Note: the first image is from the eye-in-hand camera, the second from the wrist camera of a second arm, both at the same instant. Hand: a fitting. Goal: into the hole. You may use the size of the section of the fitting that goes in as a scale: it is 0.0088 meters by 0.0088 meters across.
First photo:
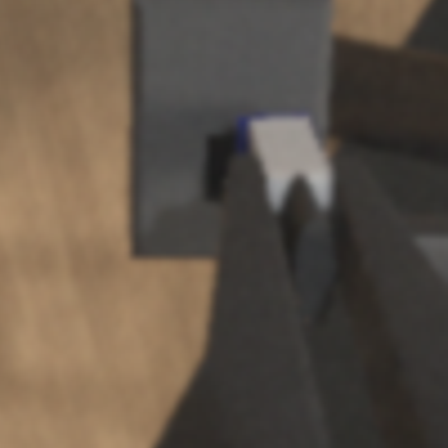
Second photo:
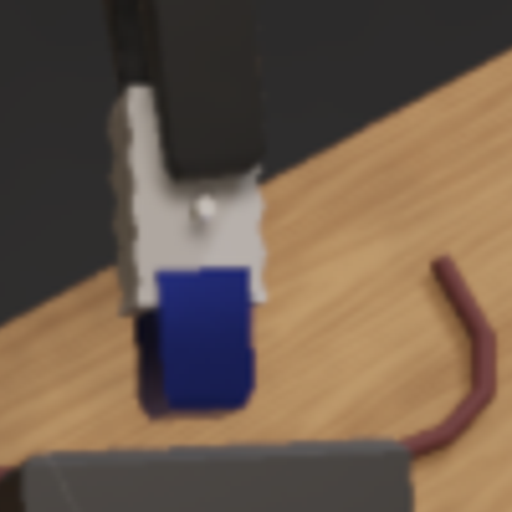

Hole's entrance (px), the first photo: (240, 168)
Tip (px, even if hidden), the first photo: (271, 144)
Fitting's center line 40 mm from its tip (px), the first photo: (312, 264)
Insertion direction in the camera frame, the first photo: [0.05, -0.35, 0.93]
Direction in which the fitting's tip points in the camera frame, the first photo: [0.05, -0.35, 0.93]
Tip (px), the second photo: (196, 415)
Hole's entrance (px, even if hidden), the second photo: (143, 457)
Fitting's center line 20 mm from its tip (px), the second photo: (186, 202)
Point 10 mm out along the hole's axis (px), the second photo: (138, 352)
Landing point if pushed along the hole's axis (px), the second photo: (198, 451)
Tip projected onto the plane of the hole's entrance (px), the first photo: (269, 136)
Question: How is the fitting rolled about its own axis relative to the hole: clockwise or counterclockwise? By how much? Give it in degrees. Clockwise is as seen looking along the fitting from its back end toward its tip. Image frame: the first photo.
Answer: Counterclockwise, 3.4°
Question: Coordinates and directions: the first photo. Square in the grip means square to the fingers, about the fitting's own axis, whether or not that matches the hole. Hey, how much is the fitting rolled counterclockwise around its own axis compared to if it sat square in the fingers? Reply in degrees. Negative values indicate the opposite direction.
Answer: +3.4
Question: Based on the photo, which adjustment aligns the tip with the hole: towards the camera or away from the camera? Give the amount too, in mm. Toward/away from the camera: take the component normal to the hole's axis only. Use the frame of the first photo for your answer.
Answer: Away, 3.2 mm
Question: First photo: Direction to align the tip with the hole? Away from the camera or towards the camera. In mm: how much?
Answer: Away, 3.2 mm
